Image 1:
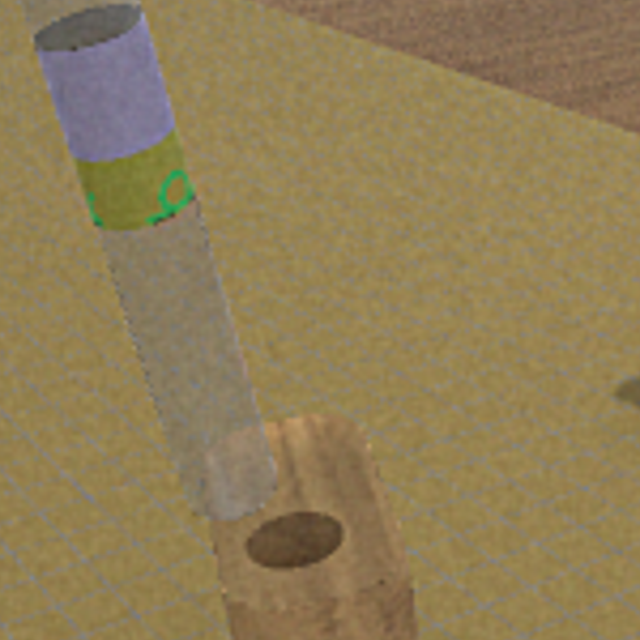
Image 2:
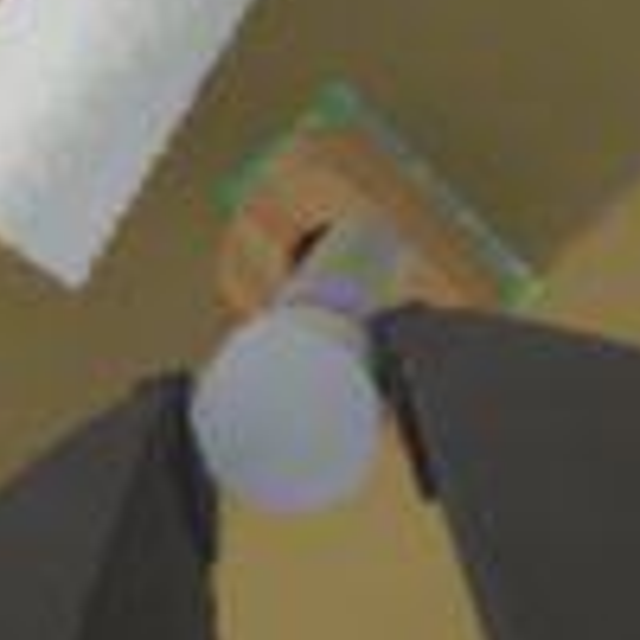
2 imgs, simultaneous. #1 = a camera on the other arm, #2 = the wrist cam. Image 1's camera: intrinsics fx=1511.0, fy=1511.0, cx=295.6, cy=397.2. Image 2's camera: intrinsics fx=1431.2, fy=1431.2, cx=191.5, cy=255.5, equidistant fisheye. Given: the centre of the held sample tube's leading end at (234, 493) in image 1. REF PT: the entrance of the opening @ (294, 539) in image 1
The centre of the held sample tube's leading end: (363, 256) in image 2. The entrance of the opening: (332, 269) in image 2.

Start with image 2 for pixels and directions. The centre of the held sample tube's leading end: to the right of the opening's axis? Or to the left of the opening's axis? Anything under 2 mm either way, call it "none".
right
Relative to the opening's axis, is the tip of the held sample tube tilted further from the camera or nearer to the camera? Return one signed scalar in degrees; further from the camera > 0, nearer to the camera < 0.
+6.2
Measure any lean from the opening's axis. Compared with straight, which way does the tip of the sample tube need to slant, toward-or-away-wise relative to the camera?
Toward the camera
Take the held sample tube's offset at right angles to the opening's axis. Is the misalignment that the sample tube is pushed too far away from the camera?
No
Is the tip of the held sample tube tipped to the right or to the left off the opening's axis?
right
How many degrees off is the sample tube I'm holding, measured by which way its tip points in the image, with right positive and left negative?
2.6°
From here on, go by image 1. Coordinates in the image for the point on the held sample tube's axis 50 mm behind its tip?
(159, 253)
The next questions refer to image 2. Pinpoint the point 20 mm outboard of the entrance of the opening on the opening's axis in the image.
(324, 299)
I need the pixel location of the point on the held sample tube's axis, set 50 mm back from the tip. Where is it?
(341, 304)
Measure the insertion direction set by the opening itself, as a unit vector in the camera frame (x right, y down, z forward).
[0.16, -0.26, 0.95]
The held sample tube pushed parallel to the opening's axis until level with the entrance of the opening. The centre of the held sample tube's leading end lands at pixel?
(366, 240)
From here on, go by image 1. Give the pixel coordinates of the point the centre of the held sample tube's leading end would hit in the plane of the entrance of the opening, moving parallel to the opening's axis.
(246, 548)
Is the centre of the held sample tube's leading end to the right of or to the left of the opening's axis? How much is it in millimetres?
left, 9.0 mm
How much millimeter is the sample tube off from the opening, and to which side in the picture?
9.0 mm to the left
